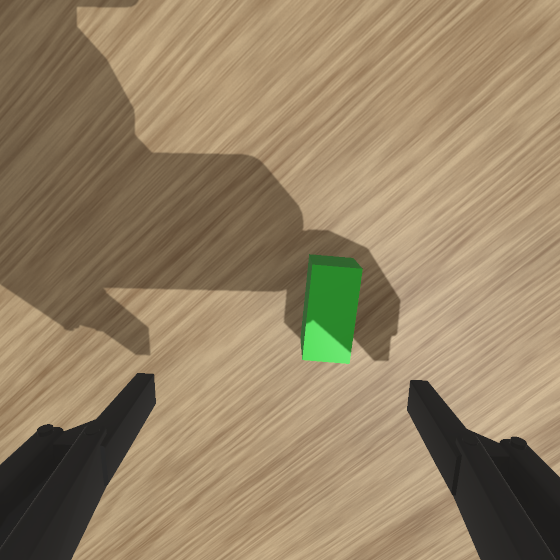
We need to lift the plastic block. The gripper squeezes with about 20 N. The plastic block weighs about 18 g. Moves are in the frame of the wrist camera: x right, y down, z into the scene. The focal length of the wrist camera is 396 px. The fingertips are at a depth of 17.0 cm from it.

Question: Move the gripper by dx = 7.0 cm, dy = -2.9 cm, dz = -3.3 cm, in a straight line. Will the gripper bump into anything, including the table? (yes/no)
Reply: no

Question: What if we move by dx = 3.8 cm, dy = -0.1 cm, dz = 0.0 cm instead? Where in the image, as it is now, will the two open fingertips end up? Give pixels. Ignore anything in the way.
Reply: [243, 385] and [497, 392]

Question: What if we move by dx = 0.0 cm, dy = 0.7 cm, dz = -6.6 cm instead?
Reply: [77, 483] and [489, 494]

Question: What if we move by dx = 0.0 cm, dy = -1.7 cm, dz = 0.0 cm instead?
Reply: [155, 348] and [408, 354]

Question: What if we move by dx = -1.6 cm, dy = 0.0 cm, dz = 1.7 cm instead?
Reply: [132, 379] and [361, 384]
